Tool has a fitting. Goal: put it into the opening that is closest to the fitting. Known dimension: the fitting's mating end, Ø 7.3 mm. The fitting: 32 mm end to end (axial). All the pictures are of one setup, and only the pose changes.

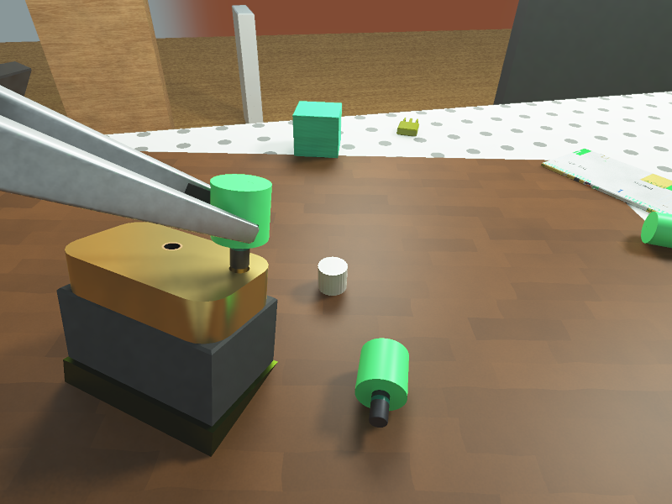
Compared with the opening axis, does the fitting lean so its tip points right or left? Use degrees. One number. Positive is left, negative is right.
0
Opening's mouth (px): (239, 268)
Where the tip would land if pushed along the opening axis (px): (239, 268)
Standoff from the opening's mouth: 1 mm

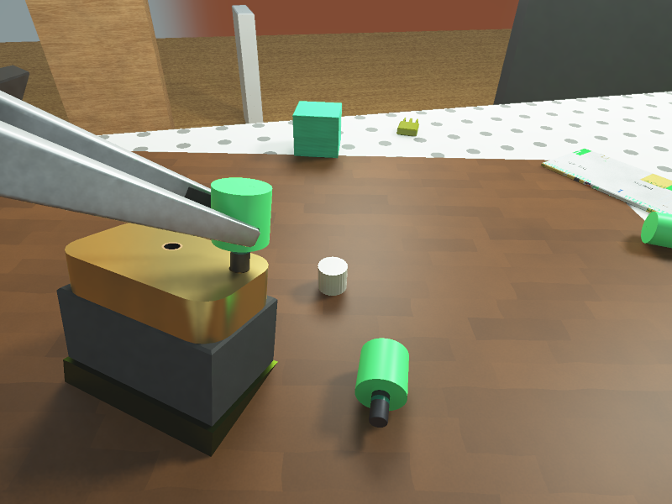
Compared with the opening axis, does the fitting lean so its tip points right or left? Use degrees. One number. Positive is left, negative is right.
0
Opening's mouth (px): (239, 268)
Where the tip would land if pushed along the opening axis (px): (239, 268)
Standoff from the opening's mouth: 0 mm

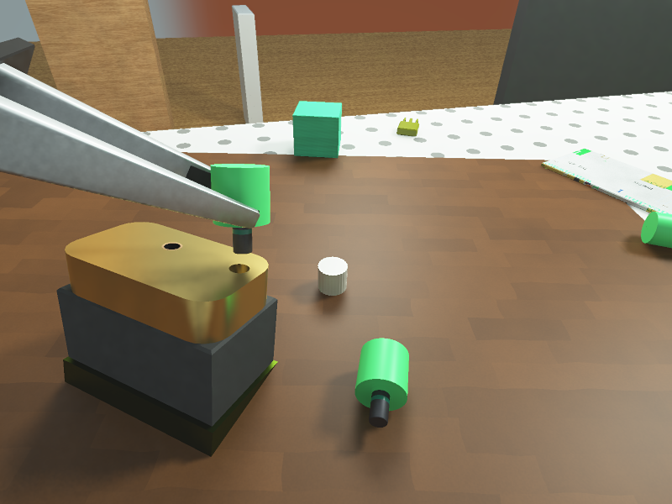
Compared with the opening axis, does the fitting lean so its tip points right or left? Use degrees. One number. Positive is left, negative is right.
-3
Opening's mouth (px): (239, 268)
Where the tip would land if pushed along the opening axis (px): (242, 264)
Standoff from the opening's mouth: 6 mm

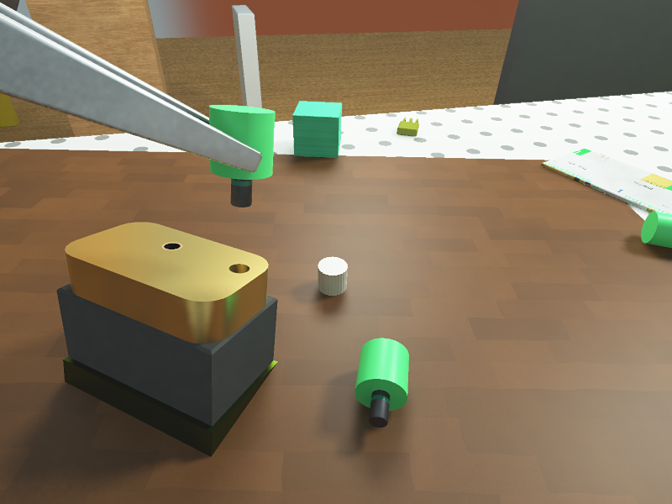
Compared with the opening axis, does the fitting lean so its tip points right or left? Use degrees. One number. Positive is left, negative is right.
-1
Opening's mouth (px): (239, 268)
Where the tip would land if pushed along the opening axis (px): (239, 268)
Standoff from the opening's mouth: 26 mm

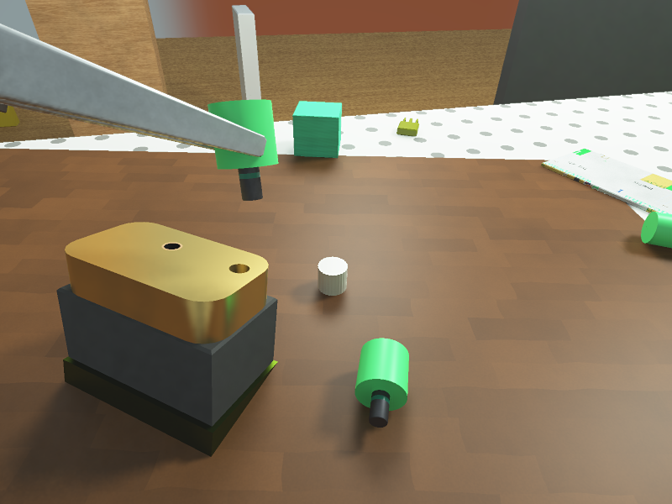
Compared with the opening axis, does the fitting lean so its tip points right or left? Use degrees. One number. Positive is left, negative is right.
-9
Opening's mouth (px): (239, 268)
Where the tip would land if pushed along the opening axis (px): (250, 268)
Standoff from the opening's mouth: 28 mm

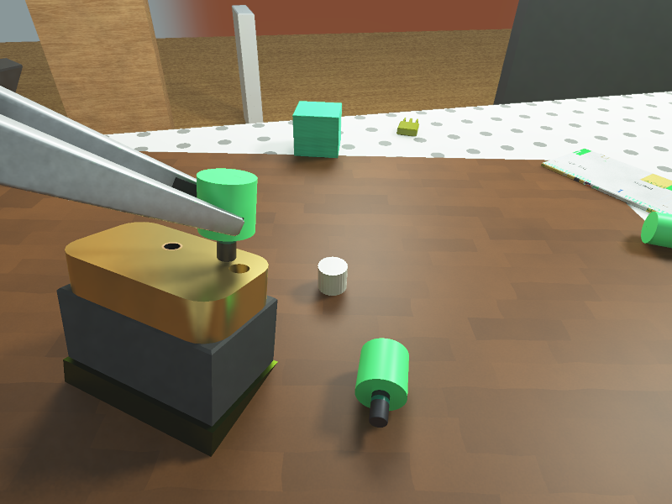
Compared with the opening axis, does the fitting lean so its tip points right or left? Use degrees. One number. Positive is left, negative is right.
0
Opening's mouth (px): (239, 268)
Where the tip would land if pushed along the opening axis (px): (226, 262)
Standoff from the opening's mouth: 2 mm

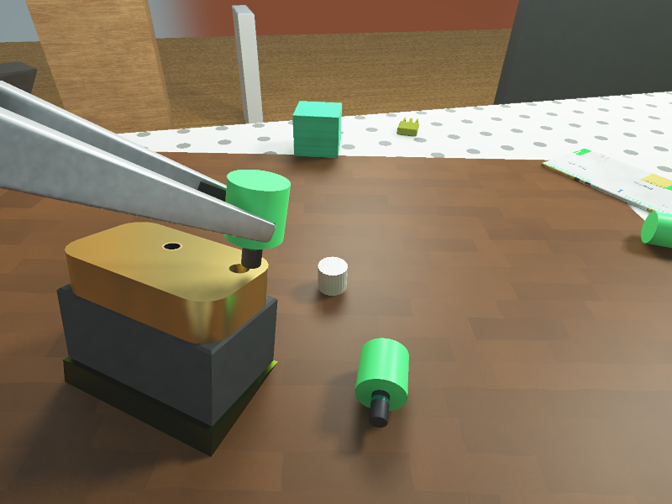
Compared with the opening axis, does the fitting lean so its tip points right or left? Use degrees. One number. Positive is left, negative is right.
3
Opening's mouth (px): (239, 268)
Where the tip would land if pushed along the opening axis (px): (250, 275)
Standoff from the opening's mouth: 5 mm

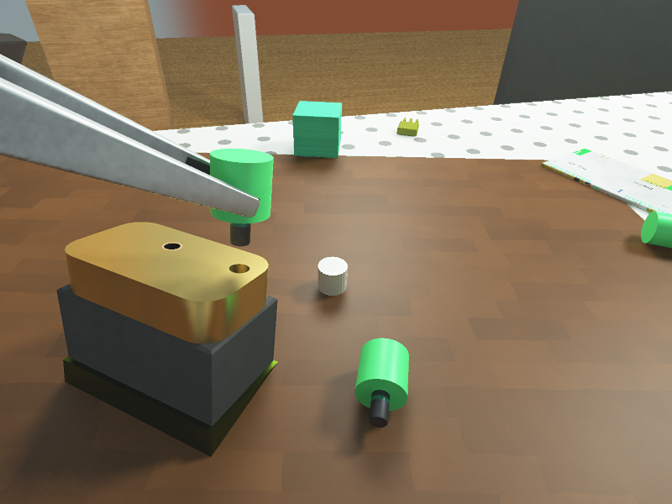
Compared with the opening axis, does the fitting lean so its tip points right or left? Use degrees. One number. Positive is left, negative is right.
0
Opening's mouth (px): (239, 268)
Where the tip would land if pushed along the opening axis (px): (239, 268)
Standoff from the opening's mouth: 11 mm
